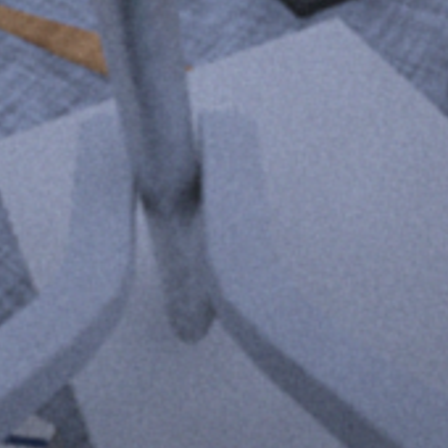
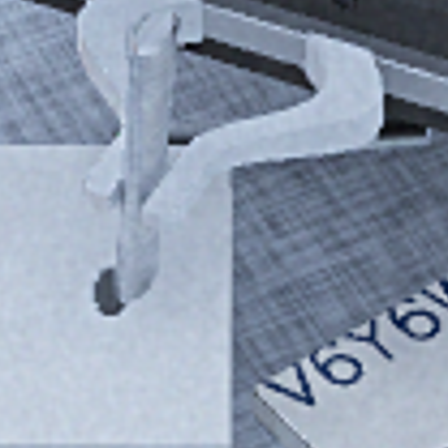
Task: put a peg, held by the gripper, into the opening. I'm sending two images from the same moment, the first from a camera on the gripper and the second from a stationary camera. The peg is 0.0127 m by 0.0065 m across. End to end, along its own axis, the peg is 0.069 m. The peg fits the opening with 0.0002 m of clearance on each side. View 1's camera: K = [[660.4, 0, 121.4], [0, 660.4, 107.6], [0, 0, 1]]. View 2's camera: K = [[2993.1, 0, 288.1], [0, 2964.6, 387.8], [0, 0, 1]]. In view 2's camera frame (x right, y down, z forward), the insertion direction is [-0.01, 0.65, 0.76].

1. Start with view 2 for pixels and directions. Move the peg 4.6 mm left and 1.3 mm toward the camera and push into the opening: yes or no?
No. Swing the peg's back end 4.6° left and 2.5° away from the camera, pivoting on its lower end. Twist it 27.2° counterclockwise, as seen from its back end. Then make that move, and guide it straight in.

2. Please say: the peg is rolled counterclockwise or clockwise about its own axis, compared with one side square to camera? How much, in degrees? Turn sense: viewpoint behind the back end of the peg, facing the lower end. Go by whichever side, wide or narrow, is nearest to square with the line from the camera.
Clockwise, 25.2°

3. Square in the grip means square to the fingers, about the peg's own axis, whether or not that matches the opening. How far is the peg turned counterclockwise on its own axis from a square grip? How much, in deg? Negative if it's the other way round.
-1.6

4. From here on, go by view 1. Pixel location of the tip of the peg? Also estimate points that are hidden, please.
(192, 301)

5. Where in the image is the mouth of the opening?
(215, 279)

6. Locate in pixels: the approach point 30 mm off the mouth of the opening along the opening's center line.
(224, 137)

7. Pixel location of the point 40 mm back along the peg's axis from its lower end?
(152, 94)

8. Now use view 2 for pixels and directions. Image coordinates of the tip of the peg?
(135, 282)

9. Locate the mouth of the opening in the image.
(111, 290)

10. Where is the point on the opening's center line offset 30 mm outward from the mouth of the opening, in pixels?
(105, 182)

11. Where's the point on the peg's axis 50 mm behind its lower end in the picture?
(149, 105)

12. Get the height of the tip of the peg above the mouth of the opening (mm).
0.4 mm

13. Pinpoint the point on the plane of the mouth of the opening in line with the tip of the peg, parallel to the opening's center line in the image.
(135, 284)

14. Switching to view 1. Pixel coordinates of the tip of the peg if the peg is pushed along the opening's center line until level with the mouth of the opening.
(192, 302)
